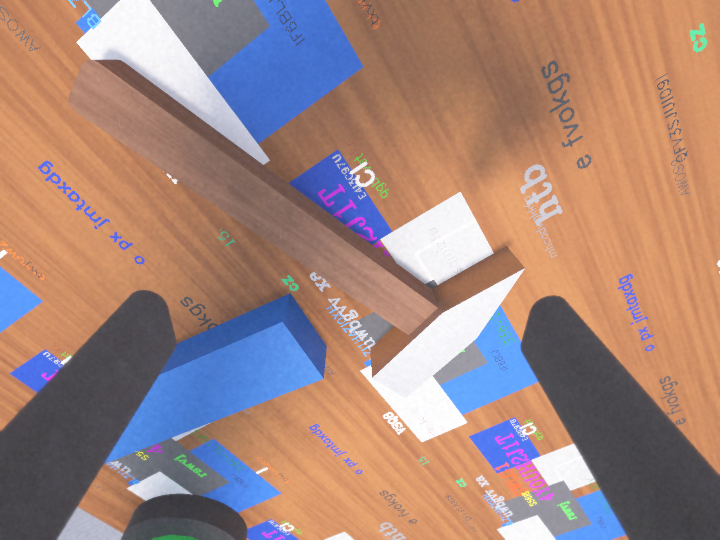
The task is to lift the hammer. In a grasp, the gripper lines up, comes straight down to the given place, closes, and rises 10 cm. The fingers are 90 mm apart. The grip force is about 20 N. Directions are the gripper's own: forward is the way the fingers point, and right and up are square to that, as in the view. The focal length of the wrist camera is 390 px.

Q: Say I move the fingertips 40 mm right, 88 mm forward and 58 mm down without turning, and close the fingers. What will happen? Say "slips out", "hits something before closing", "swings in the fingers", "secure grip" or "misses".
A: secure grip

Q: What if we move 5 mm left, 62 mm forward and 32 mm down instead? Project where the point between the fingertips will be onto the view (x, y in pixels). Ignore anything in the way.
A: (340, 298)

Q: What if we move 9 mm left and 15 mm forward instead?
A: (320, 291)
